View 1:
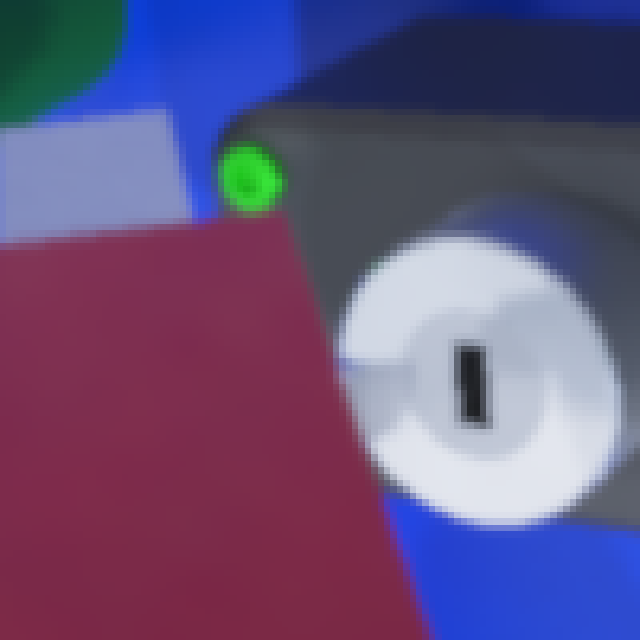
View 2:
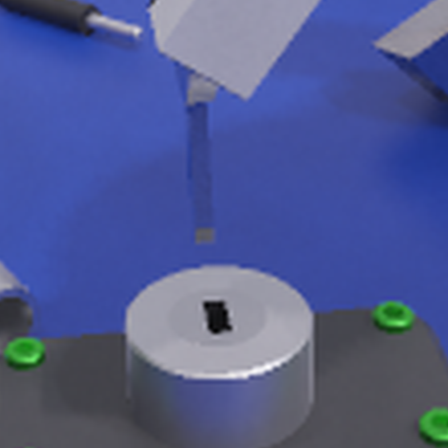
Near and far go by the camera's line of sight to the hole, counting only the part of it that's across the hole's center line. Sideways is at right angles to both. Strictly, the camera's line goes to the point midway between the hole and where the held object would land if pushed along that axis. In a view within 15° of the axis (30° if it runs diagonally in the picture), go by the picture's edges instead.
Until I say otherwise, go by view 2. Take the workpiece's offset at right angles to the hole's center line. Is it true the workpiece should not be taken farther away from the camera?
Yes

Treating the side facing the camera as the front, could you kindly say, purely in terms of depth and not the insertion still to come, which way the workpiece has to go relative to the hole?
Toward the front

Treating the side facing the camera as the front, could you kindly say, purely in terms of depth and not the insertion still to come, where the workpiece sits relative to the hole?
Behind it

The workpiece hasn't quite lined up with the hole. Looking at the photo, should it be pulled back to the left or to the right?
It should be pulled back to the right.

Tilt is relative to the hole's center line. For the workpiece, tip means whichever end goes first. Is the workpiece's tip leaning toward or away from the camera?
It's leaning toward the camera.

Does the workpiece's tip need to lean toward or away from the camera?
It needs to lean away from the camera.
